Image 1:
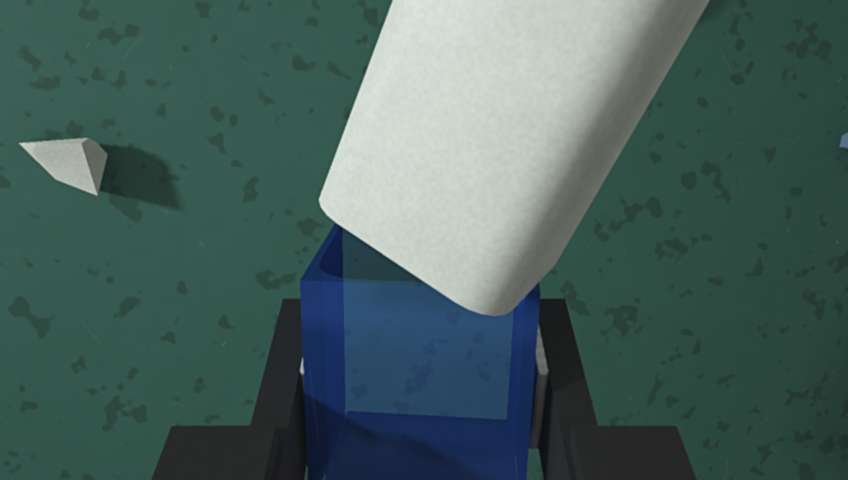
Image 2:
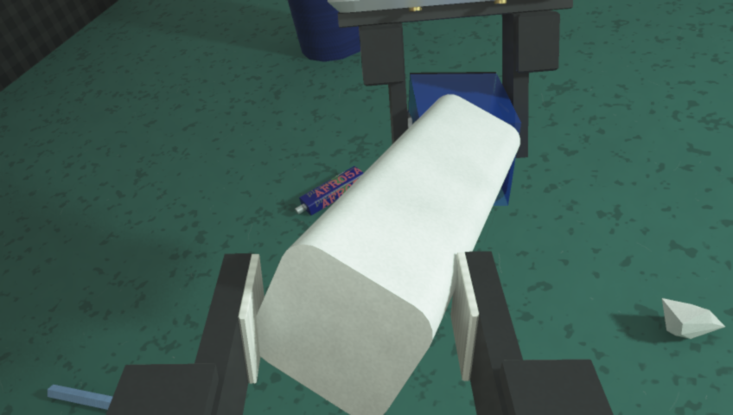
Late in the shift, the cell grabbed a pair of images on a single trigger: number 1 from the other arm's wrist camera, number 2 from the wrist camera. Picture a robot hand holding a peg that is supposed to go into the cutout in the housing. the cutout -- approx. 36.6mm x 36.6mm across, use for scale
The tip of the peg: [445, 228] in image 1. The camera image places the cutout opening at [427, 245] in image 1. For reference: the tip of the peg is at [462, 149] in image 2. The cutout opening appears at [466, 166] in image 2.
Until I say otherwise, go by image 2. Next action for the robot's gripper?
Tilt the peg's rear end 17° right and 17° farther from the camera, pivoting on its tip. Roll it 23° counterclockwise, as seen from its rear end. Shift the peg 12.6 mm farther from the camera. Then slide it straight in.
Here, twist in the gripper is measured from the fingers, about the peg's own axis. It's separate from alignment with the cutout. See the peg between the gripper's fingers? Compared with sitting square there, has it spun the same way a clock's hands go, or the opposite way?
It has spun the same way as a clock's hands, by 24°.
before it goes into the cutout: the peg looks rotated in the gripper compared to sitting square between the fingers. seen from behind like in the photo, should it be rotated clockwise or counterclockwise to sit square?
counterclockwise
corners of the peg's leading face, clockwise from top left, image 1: [301, 199], [409, 155], [566, 252], [494, 328]
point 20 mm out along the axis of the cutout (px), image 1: [429, 140]
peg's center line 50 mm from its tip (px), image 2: [428, 199]
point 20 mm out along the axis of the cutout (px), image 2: [474, 193]
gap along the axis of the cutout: 7.4 mm
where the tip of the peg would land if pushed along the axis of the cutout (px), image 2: [459, 140]
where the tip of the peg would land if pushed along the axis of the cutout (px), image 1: [444, 269]
